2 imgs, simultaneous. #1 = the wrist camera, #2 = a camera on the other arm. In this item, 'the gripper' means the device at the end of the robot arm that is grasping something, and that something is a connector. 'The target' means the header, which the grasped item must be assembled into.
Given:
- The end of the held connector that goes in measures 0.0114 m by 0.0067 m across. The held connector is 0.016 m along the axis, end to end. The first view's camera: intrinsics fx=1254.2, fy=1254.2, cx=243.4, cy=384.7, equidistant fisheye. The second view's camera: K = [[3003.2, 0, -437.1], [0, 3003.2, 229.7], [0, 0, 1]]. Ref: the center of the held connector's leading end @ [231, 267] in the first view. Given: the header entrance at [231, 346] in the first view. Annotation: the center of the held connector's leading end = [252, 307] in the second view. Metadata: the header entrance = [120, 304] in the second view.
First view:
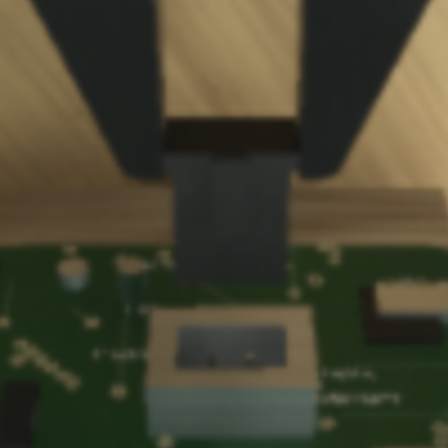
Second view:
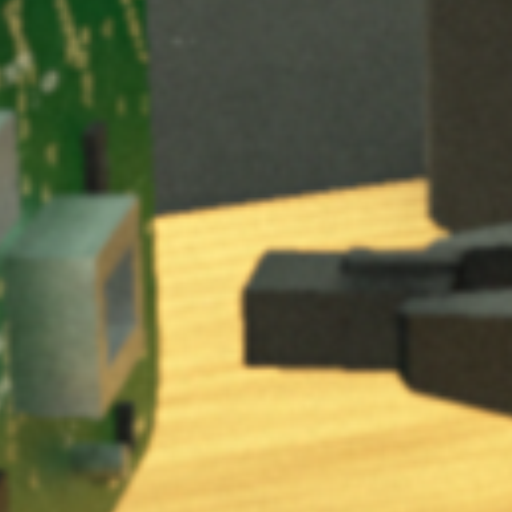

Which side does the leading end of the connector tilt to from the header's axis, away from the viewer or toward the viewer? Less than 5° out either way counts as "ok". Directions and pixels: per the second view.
ok

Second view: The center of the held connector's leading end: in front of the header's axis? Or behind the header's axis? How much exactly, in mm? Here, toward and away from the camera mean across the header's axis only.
0.0 mm

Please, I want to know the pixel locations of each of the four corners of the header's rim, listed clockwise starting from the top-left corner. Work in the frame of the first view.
[177, 324], [285, 324], [287, 368], [175, 368]

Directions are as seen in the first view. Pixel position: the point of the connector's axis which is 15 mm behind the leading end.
[230, 144]

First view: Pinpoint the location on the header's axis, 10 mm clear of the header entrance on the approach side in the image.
[231, 273]

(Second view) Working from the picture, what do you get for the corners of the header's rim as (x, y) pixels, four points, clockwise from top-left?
[132, 241], [136, 325], [107, 370], [103, 283]

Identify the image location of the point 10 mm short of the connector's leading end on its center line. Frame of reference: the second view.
[378, 310]

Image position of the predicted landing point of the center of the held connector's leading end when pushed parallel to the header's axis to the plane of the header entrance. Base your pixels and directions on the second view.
[120, 304]

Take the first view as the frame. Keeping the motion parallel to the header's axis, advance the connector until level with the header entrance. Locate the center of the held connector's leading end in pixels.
[231, 346]
